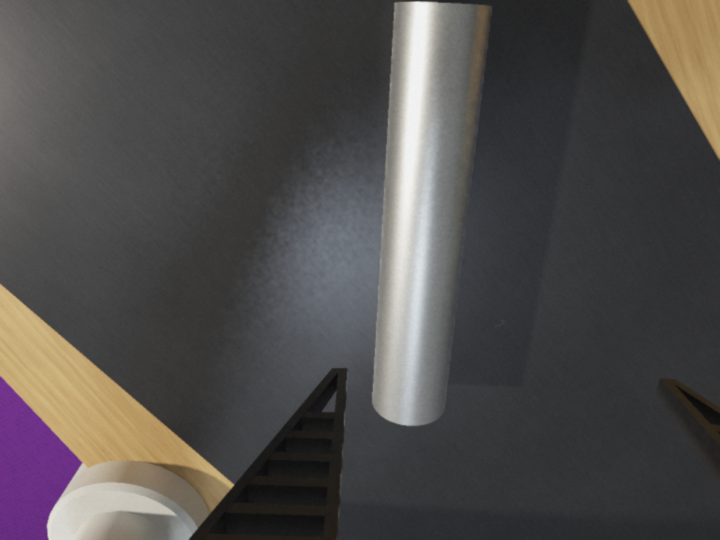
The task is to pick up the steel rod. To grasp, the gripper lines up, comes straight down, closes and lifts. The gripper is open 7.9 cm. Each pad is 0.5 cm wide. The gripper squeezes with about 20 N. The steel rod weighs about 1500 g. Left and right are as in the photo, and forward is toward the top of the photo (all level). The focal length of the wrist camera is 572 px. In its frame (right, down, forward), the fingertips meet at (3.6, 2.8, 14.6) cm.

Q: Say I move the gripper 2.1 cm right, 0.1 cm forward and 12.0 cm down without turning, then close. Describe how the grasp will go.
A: A finger hits the steel rod on the way in.

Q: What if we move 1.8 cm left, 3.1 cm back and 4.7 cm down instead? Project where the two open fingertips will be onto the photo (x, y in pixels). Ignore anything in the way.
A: (302, 374) and (526, 381)

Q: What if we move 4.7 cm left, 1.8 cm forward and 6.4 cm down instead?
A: (218, 226) and (447, 233)
